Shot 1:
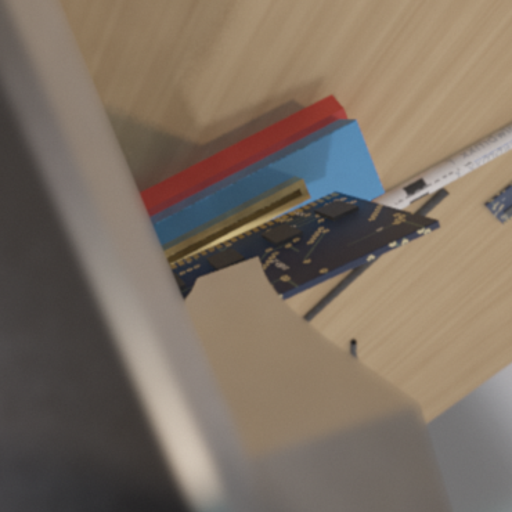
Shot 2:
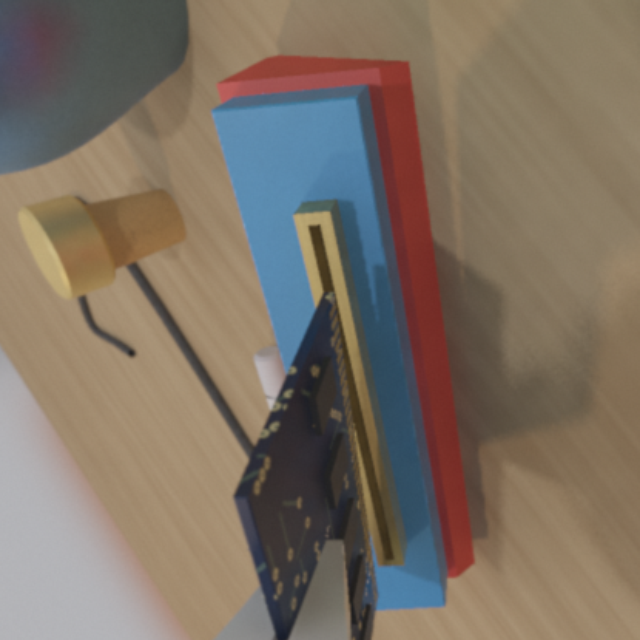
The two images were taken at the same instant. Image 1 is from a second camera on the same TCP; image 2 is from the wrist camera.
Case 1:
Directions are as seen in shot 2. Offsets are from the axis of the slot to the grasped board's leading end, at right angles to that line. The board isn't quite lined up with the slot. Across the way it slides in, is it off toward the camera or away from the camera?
away

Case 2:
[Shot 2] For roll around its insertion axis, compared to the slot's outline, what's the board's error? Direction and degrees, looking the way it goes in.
Clockwise 4.8°

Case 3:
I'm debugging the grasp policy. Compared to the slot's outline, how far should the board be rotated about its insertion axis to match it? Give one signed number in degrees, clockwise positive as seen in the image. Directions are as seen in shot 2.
-4.8°

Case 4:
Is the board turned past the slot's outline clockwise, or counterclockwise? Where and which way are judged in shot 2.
clockwise

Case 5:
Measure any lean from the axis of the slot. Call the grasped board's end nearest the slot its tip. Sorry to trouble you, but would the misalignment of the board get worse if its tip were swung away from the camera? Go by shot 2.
No

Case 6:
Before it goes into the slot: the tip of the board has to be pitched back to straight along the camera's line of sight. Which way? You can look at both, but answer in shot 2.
Away from the lens

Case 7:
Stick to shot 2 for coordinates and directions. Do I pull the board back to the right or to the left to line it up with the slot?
left

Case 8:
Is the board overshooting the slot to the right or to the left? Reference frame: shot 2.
right

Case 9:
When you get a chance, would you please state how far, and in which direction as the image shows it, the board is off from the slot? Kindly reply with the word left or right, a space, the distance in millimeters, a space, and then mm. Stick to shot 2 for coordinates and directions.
right 2 mm
